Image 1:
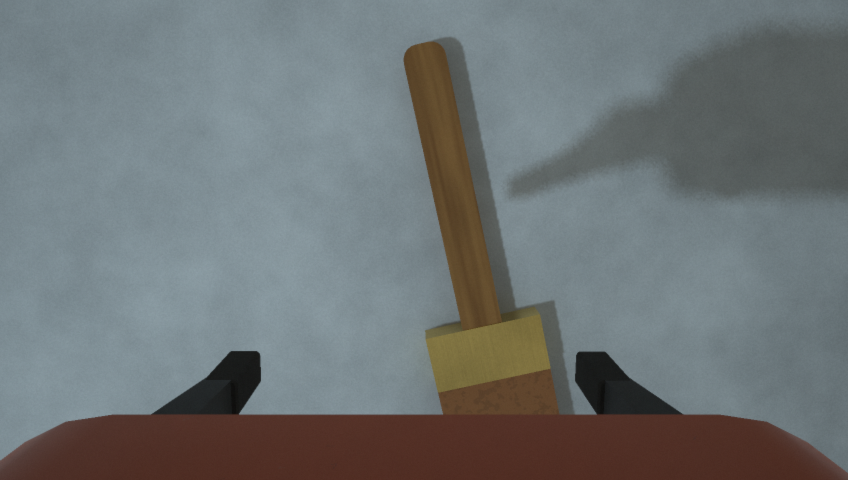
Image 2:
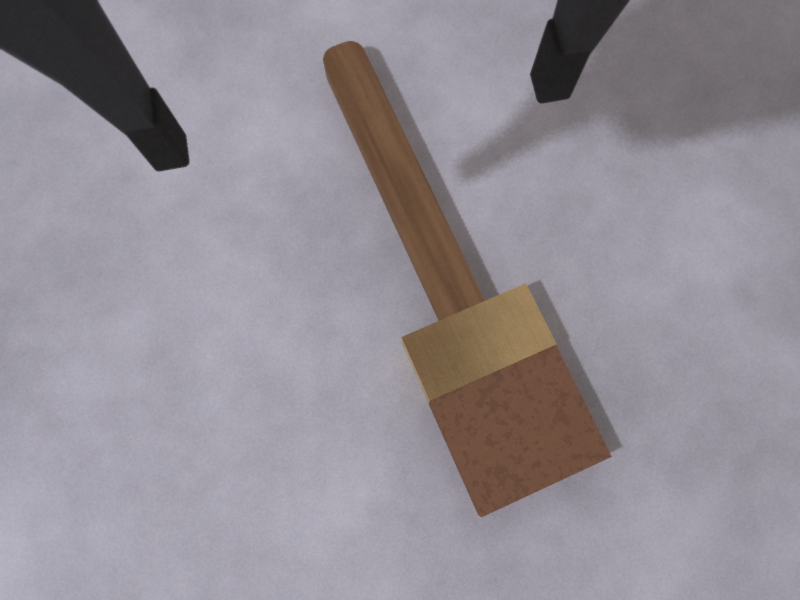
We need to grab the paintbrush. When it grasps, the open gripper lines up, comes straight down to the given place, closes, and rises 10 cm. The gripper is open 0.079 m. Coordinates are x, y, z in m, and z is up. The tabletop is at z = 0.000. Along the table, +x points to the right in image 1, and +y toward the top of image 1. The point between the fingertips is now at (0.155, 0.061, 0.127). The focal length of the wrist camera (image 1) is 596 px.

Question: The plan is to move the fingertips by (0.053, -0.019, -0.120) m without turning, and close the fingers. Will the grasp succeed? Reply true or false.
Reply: true

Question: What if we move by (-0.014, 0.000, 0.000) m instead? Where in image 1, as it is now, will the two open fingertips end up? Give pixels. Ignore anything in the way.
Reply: (207, 367) and (521, 367)

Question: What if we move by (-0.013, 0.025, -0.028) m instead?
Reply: (239, 248) and (510, 249)
